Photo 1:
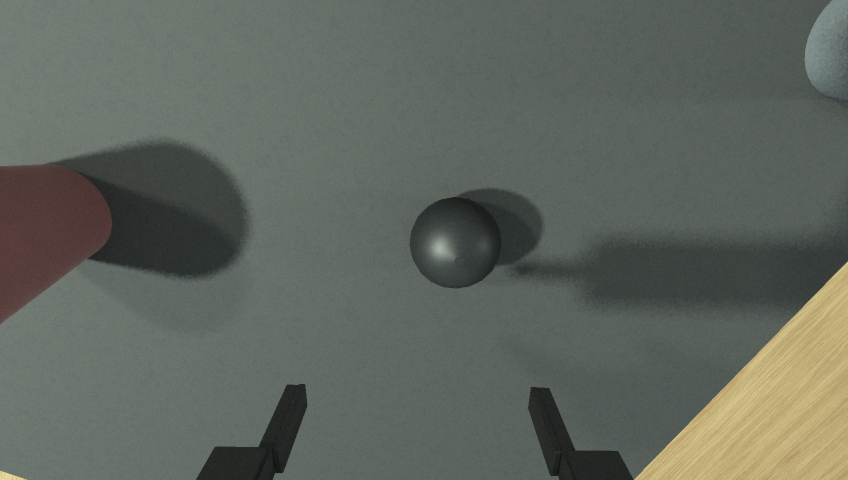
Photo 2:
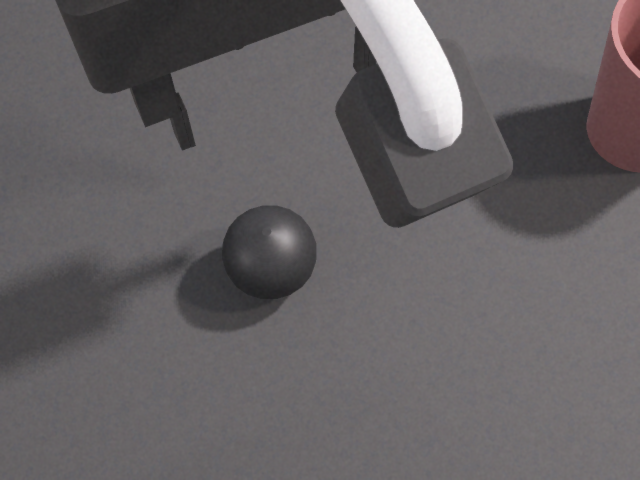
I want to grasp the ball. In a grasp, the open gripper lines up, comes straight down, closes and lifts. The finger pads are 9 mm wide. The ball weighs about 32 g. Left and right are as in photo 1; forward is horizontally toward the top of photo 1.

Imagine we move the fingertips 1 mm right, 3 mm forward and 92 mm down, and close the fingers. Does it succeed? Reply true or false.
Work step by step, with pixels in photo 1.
Open fingertips: [352, 271] and [489, 273]
Their height above the table: 18 mm
Way in: clear.
The fingers overlap it by 24 mm from their tips.
They only catch its edge, so the first finger pushes it aside.
Answer: false

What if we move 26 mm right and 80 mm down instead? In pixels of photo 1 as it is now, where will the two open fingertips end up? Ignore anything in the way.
[396, 286] and [540, 288]

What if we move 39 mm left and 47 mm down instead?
[246, 320] and [415, 323]
